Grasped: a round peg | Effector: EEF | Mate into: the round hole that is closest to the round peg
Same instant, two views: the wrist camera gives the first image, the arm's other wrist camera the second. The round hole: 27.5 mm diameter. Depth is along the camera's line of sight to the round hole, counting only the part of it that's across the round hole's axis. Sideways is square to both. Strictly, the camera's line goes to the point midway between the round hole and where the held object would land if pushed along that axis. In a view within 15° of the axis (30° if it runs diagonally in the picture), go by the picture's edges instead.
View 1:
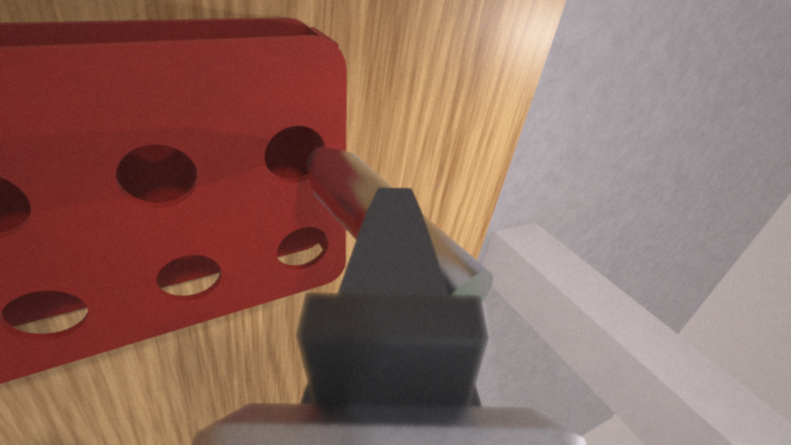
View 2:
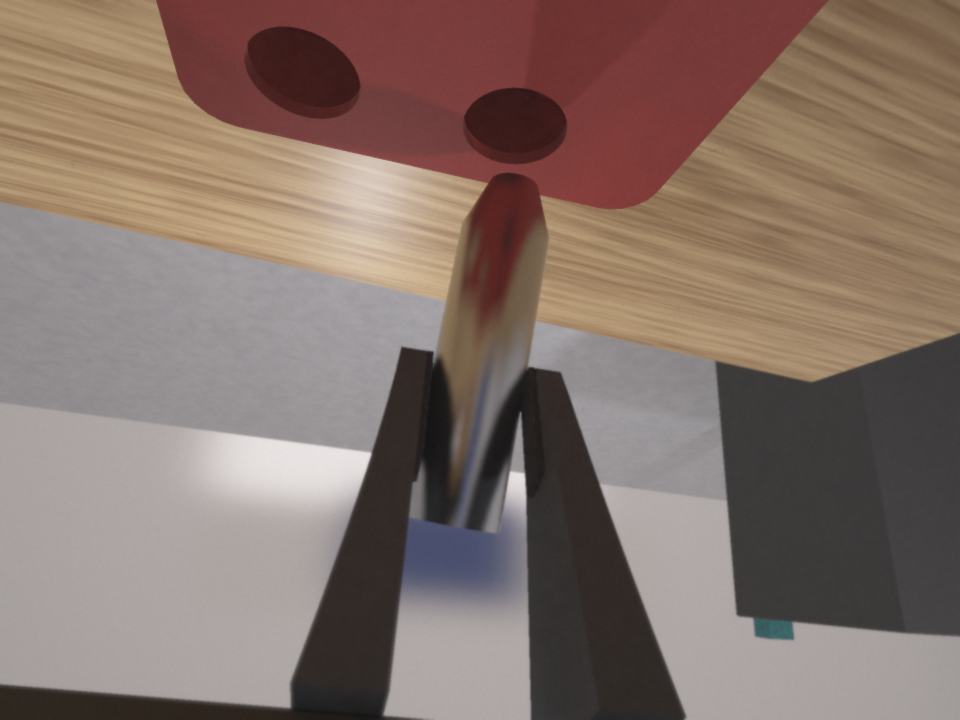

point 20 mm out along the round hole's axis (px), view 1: (311, 176)
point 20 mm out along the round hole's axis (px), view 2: (511, 192)
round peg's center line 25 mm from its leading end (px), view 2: (497, 273)
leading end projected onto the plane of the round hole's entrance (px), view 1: (310, 147)

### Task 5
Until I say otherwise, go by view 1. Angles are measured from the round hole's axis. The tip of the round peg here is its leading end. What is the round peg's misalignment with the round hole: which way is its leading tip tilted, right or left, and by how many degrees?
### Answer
Left, 6 degrees

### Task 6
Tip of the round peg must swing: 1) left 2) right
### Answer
2
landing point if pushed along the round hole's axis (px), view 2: (516, 147)
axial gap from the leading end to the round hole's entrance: 12.9 mm
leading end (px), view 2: (514, 186)
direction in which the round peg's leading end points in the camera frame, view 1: [-0.60, -0.57, 0.56]
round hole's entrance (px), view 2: (514, 129)
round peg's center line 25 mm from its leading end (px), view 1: (352, 191)
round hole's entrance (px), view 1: (296, 155)
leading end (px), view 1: (320, 160)
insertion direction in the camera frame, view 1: [-0.47, -0.55, 0.69]

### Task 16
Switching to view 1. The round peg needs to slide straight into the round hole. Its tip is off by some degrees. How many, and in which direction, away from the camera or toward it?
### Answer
8 degrees, toward the camera.

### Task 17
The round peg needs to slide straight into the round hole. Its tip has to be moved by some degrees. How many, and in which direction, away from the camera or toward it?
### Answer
8 degrees, away from the camera.

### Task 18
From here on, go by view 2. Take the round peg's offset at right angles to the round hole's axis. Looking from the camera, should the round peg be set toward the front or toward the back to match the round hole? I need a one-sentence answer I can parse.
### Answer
It should be set toward the front.

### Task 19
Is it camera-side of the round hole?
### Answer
No.
